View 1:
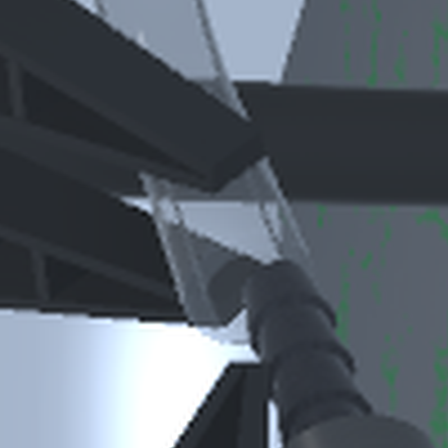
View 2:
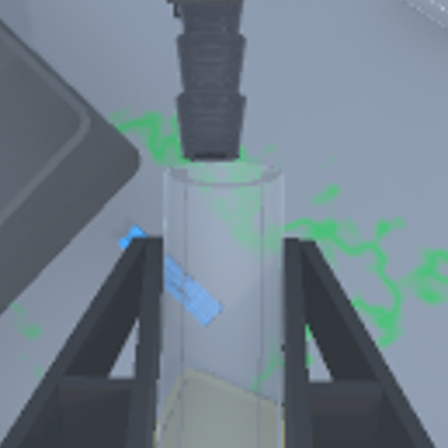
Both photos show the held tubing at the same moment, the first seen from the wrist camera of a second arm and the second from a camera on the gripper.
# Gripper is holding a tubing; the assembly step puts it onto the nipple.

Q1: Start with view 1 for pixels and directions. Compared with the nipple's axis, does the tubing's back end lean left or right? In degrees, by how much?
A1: Left, 2°

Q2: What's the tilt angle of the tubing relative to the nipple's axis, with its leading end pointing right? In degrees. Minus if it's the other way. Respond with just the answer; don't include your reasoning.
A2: 2

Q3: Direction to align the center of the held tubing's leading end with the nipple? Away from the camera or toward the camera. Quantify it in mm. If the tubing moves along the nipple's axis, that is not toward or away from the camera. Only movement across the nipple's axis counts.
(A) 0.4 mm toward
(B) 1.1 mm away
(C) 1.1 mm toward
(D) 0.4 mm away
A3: C

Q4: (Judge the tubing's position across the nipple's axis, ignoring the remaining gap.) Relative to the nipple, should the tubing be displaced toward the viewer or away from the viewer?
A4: Toward the viewer

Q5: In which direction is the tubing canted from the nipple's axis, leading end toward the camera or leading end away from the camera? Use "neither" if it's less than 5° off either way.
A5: neither
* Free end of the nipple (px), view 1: (278, 288)
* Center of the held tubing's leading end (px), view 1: (250, 290)
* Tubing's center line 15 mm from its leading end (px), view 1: (220, 212)
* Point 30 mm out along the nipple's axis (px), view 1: (226, 141)
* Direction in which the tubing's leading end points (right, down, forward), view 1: [0.24, 0.59, -0.78]
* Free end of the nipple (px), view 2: (210, 156)
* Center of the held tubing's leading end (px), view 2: (224, 174)
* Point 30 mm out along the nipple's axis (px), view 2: (207, 408)
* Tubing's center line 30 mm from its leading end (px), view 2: (219, 430)
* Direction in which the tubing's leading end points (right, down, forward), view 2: [0.03, -0.98, 0.19]
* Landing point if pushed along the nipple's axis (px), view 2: (224, 152)
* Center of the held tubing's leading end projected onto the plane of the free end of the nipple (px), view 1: (255, 305)
